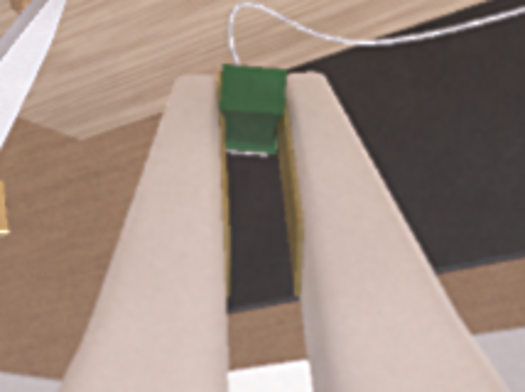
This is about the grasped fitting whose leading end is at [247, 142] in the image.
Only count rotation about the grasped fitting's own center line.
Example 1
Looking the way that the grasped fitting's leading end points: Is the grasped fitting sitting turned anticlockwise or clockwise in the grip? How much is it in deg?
clockwise, 6°
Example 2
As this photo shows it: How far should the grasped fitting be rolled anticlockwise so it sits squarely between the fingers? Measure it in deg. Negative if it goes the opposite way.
6
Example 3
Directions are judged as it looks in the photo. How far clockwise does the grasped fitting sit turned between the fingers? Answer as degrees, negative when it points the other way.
6
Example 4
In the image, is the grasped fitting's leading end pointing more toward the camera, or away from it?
away
